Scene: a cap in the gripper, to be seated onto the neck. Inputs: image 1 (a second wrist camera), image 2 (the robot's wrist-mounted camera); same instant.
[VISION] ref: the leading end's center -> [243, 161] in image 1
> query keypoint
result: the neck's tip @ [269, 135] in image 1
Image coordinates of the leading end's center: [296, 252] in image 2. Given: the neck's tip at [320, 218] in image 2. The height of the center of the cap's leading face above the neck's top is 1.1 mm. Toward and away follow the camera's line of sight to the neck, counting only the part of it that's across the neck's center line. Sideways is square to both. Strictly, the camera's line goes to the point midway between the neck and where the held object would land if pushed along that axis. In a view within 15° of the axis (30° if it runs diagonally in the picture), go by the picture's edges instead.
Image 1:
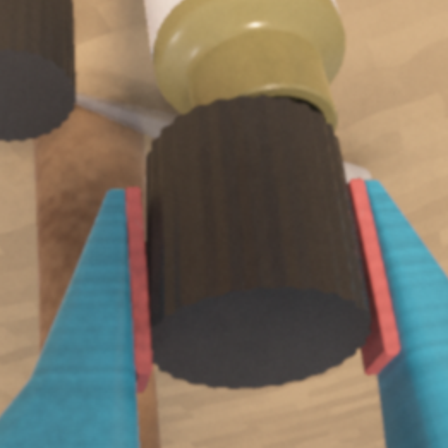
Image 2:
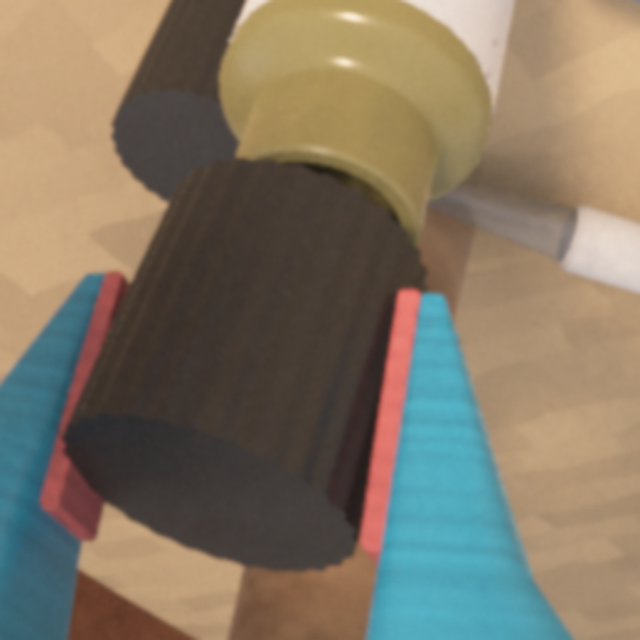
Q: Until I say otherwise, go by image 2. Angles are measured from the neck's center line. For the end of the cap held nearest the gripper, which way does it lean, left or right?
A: left

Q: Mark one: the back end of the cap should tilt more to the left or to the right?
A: right

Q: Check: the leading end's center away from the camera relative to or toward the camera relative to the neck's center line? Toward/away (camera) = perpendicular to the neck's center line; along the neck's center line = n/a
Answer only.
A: Away
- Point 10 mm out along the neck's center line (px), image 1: [283, 196]
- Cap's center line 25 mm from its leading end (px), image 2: [213, 478]
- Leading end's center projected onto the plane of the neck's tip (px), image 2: [299, 243]
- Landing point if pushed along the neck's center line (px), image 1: [242, 154]

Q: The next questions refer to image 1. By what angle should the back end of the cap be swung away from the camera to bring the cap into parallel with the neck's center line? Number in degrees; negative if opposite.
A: 1
